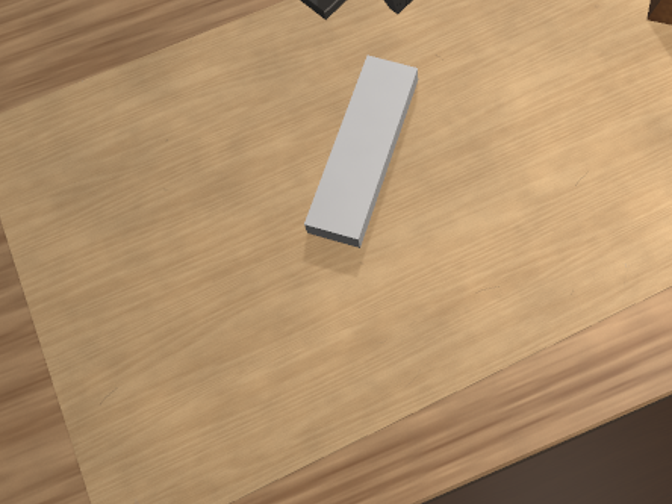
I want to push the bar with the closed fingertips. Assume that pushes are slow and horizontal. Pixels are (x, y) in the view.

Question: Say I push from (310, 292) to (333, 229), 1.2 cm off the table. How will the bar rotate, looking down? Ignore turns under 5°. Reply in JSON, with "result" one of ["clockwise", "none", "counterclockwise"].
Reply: {"result": "none"}
